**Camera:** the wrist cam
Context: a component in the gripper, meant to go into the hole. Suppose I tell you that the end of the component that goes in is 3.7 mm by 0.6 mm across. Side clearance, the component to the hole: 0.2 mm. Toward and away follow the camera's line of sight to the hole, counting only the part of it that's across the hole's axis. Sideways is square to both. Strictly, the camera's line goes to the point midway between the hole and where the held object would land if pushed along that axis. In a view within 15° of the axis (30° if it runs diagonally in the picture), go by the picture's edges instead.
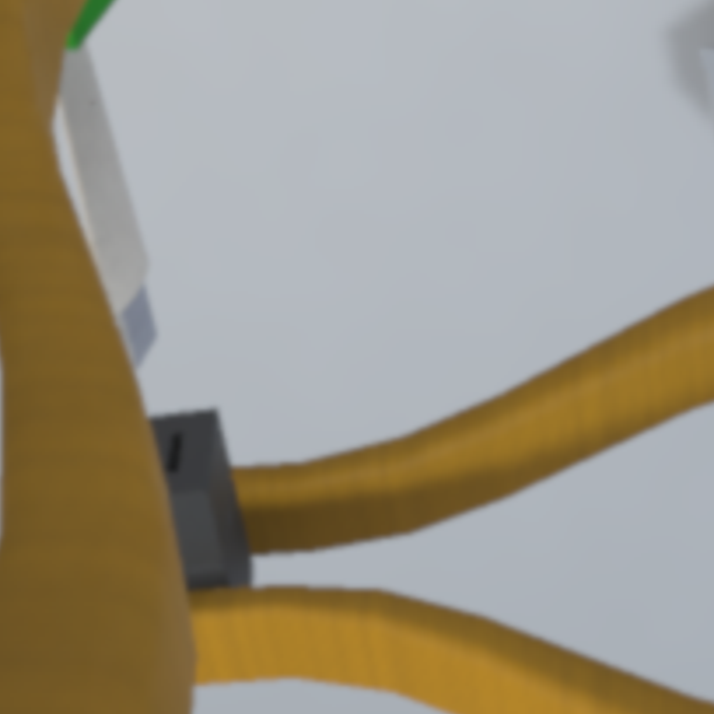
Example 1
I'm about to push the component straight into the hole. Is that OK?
Not yet. Roll the component 19.7° counterclockwise, as seen from its tail end. Move the component 5 mm to the near side. Then slide it straight in.
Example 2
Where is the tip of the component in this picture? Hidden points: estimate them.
(144, 352)
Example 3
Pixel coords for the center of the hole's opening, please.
(174, 452)
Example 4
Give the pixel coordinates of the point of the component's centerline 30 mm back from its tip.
(75, 82)
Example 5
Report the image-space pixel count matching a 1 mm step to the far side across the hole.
9.2
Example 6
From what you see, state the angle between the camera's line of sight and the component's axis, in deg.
43.5°
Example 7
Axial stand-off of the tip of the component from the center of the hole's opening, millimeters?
7 mm
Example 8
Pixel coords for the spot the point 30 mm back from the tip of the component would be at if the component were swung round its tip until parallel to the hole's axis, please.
(75, 82)
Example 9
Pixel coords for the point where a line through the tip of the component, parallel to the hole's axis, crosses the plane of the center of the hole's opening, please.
(159, 411)
